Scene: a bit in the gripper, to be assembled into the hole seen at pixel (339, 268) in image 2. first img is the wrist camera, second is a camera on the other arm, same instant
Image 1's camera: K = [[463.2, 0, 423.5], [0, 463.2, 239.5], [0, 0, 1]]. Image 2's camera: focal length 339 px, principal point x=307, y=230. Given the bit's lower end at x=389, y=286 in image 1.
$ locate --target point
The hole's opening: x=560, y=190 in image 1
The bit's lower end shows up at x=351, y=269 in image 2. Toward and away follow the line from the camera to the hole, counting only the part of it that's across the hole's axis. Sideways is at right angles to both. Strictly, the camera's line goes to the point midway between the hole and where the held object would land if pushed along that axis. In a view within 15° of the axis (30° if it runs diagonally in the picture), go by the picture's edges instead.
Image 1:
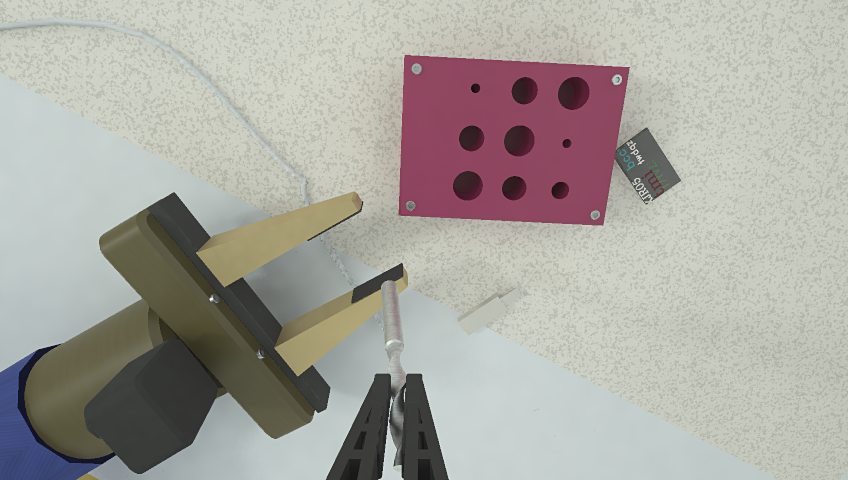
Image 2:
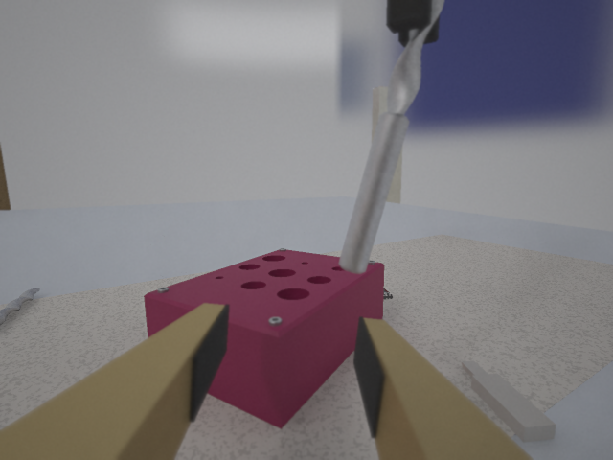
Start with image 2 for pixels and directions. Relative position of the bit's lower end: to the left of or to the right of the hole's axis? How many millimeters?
right, 3.9 mm
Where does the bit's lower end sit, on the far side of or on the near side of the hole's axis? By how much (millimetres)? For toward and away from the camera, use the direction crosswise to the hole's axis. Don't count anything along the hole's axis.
near side, 85.9 mm
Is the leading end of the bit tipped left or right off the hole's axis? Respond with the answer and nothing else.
left
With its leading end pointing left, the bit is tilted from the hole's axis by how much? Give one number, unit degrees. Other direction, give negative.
15
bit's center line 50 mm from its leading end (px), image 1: x=396, y=371
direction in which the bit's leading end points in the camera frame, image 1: [-0.11, -0.49, 0.86]
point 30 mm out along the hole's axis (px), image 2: x=340, y=210
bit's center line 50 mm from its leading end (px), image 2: x=409, y=64
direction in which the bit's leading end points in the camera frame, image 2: [-0.24, 0.95, 0.18]
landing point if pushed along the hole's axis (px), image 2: x=350, y=359
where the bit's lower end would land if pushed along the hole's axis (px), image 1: x=392, y=266
